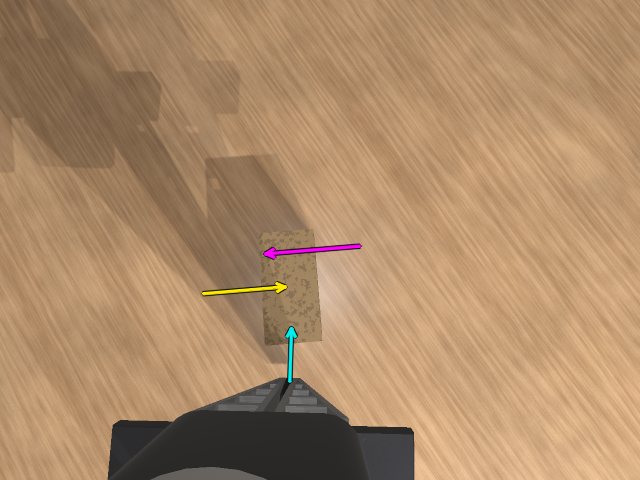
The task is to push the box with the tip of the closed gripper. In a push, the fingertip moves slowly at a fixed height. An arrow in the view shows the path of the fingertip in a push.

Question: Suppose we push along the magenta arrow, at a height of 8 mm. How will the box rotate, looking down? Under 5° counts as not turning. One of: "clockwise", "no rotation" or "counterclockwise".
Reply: counterclockwise
